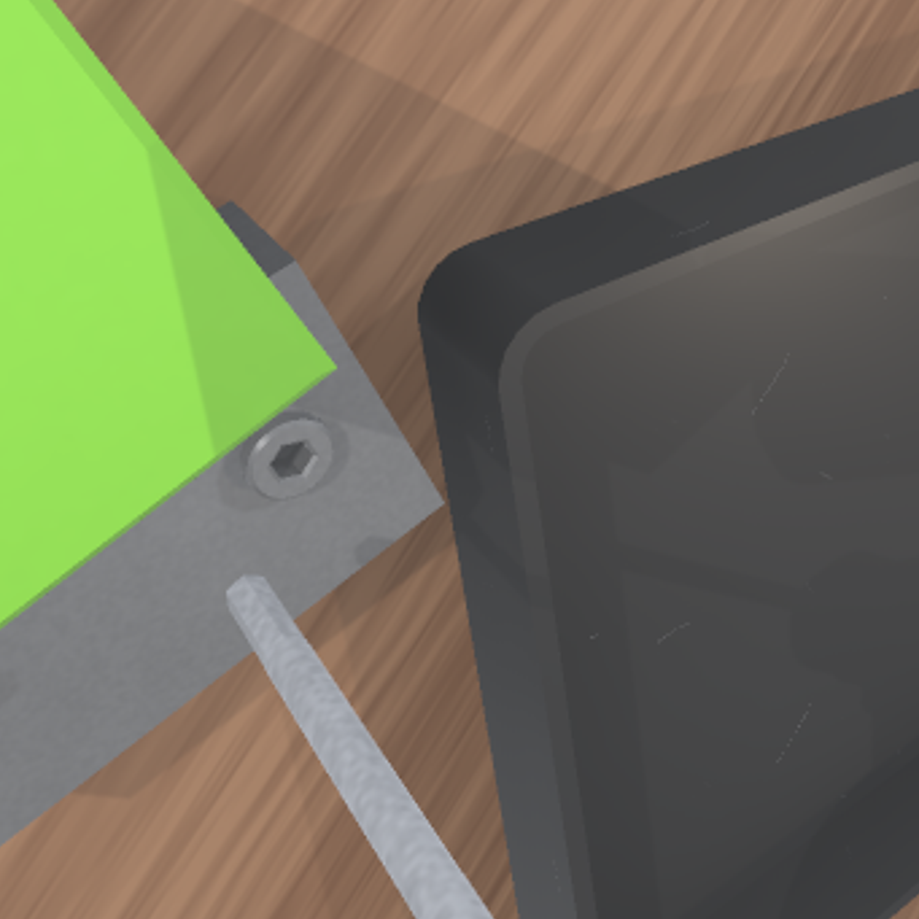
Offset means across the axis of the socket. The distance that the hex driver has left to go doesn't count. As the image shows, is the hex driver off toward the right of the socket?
No
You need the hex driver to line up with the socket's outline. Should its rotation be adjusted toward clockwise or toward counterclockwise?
It should be adjusted toward counterclockwise.
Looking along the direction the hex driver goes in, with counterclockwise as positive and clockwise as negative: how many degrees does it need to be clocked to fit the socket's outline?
21°
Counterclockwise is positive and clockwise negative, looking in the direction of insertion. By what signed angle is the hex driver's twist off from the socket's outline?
-21°
